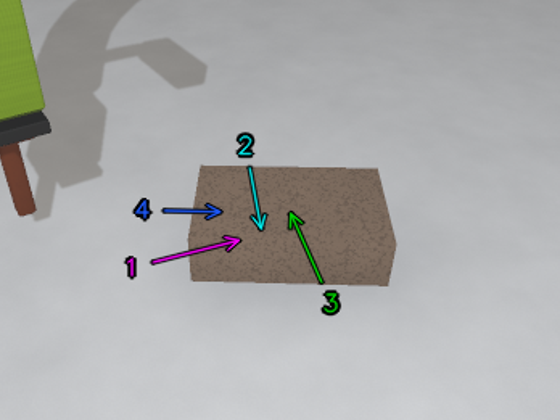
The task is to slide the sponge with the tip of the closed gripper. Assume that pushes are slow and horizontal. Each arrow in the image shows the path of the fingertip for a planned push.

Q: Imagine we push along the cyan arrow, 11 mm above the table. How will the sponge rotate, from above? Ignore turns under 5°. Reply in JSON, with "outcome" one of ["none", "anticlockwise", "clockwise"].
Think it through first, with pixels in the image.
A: The push goes from (249, 167) to (261, 228).
In the image, it goes mostly down.
The center of mass is at (288, 222).
The push's line passes left of the center of mass.
Pushing down, left of the center of mass, turns it counterclockwise.
Answer: {"outcome": "anticlockwise"}
